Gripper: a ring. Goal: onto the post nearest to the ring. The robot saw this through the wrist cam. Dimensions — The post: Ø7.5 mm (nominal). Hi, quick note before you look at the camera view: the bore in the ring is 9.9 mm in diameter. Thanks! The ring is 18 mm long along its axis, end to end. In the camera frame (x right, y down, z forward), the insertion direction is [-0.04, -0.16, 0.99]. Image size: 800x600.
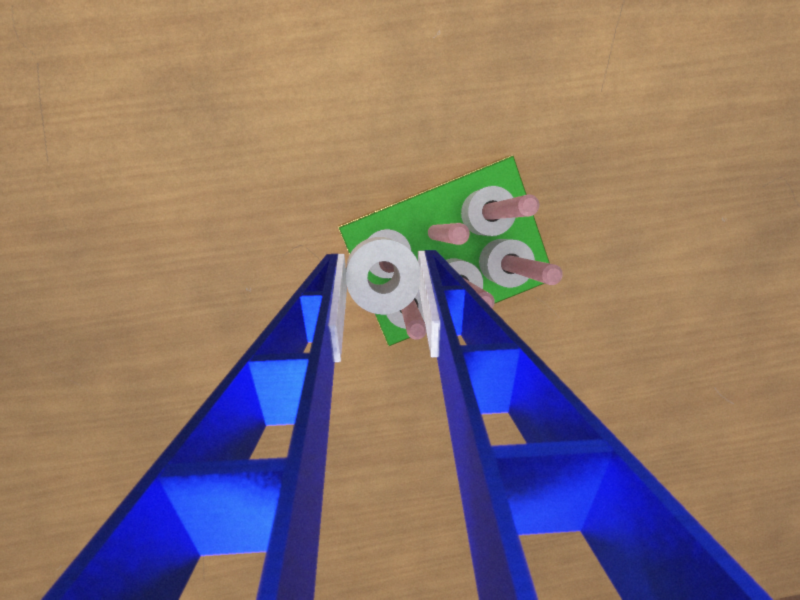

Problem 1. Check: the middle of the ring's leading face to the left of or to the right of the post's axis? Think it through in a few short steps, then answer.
Leading end at (379, 270), post at (389, 262)
Gap along the axis ≈ 4.2 mm
Pushed straight on, it lands at (379, 269)
Its miss has a component of 10.0 px to the left
Scale that way ≈ 2.87 px/mm
Offset = 10.0 / 2.87 = 3.5 mm
Answer: Left
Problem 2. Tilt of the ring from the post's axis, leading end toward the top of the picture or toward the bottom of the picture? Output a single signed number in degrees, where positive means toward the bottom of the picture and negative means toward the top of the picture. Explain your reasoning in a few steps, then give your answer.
Leading end at (379, 270)
10 mm back along its center line: (381, 274)
If it were straight, that would be at (379, 273)
The difference has a component of 0.8 px toward the bottom of the picture
At about 3.15 px/mm, that's 0.8 / 3.15 = 0.3 mm
Its rear end leans asin(0.3 / 10) = 2° that way, so its leading end points toward the top of the picture
Answer: -2
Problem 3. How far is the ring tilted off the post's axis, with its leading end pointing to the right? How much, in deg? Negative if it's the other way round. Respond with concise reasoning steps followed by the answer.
Leading end at (379, 270)
10 mm back along its center line: (381, 274)
If it were straight, that would be at (379, 273)
The difference has a component of 2.4 px to the right
At about 3.16 px/mm, that's 2.4 / 3.16 = 0.8 mm
Its rear end leans asin(0.8 / 10) = 5° that way, so its leading end points to the left
Answer: -5
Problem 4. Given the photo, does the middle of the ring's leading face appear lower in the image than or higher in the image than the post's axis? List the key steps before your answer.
Leading end at (379, 270), post at (389, 262)
Gap along the axis ≈ 4.2 mm
Pushed straight on, it lands at (379, 269)
Its miss has a component of 6.6 px toward the bottom of the picture
Scale that way ≈ 2.87 px/mm
Offset = 6.6 / 2.87 = 2.3 mm
Answer: Lower
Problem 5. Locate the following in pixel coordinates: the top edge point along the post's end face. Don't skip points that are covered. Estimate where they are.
(389, 255)
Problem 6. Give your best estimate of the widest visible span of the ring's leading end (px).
66 px
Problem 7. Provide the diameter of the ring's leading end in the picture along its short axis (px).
65 px
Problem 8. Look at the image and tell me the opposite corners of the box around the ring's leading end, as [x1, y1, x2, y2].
[346, 236, 412, 302]
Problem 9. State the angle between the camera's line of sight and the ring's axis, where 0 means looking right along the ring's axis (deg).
8°
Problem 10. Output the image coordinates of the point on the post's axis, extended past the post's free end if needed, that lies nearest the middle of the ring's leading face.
(389, 263)
